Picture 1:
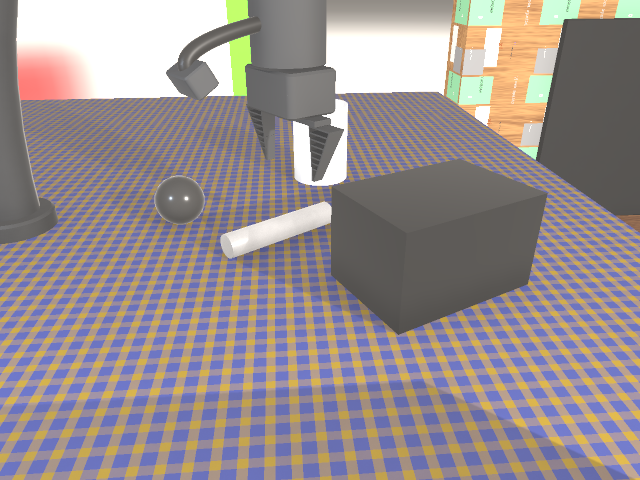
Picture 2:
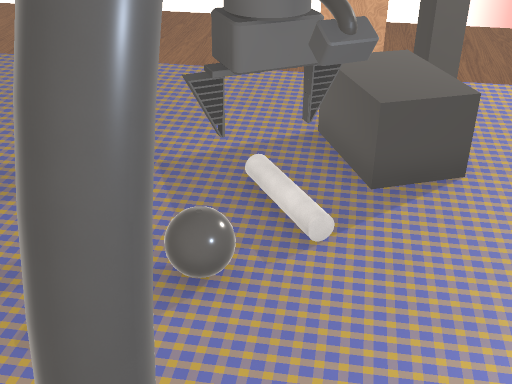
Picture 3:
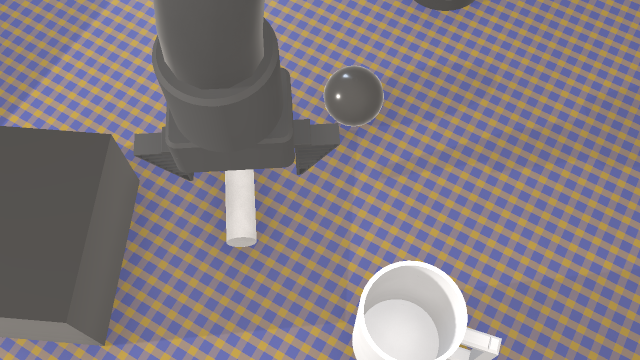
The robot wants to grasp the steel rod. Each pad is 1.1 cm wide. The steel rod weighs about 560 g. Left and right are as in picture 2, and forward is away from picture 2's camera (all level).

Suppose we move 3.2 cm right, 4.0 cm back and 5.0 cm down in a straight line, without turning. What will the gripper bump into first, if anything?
Nothing
